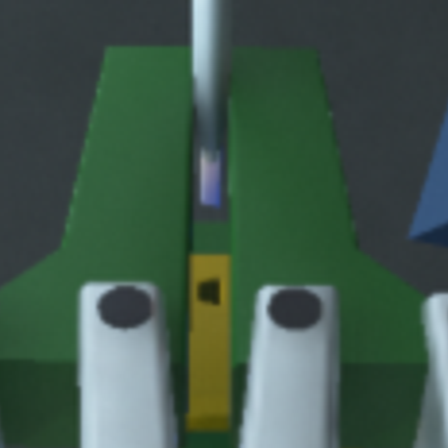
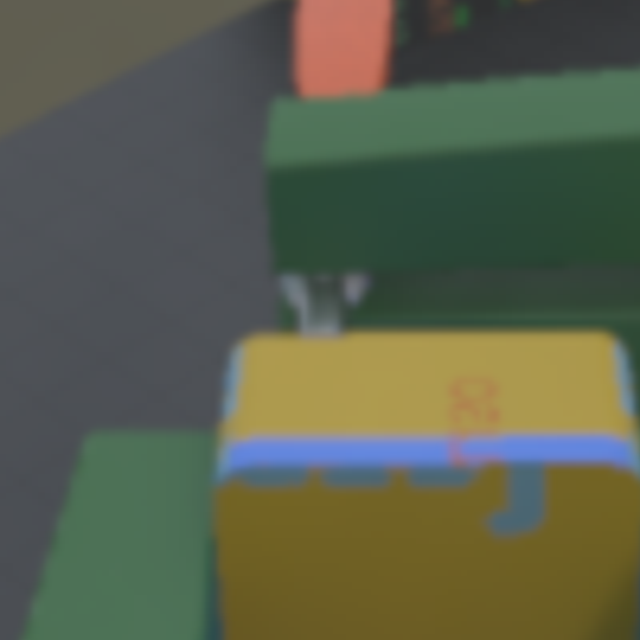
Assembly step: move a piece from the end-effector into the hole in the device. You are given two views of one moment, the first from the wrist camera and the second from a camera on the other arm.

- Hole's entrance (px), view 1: (209, 290)
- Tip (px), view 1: (210, 195)
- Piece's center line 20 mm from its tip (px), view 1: (212, 45)
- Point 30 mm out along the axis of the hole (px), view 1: (211, 77)
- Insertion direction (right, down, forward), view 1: [-0.01, 0.80, 0.60]
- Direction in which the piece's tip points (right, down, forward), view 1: [-0.01, 0.80, 0.60]
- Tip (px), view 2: (321, 344)
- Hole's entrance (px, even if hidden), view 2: (352, 440)
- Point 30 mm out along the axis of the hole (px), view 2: (361, 223)
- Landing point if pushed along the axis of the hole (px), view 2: (314, 442)
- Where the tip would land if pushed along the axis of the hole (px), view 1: (210, 276)
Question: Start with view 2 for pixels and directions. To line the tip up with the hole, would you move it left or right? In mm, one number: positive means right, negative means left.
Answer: 2.5
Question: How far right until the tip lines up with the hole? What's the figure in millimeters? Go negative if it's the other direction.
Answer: 2.5
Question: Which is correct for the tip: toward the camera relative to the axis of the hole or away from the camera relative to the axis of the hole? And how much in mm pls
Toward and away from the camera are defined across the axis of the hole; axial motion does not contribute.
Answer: Away, 0.3 mm
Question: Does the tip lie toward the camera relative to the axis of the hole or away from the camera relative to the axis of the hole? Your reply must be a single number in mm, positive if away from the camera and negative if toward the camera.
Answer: 0.3
